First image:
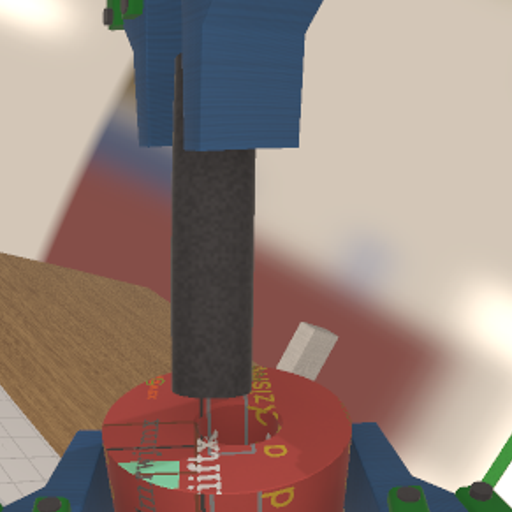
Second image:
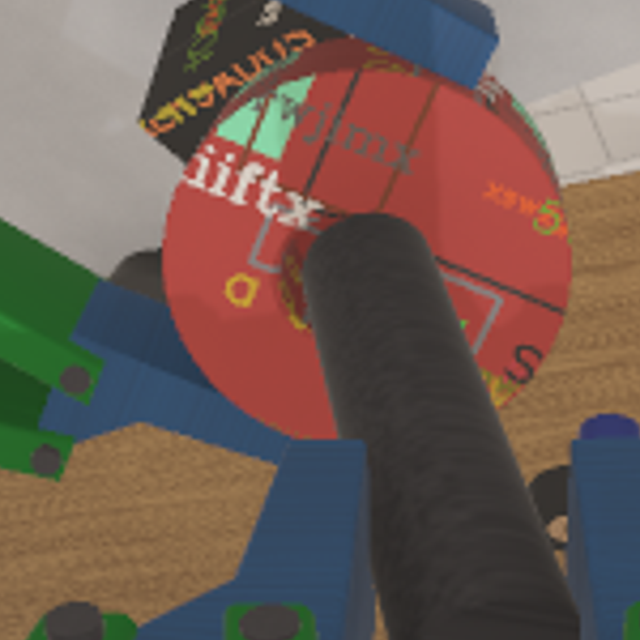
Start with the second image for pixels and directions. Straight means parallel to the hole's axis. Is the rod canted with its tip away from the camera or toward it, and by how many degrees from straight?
Tip toward the camera, 5°
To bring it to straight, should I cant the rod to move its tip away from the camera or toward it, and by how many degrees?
Tip away from the camera, 5°
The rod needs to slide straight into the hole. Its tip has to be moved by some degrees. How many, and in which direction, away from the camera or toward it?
5 degrees, away from the camera.
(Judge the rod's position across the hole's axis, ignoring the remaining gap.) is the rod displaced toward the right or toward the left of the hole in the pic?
toward the right
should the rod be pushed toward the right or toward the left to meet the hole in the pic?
toward the left
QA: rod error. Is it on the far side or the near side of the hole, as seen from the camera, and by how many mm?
Near side, 5.0 mm
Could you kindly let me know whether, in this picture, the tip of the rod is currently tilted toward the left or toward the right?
The tip is tilted toward the left.
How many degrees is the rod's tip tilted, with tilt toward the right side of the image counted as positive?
-14°
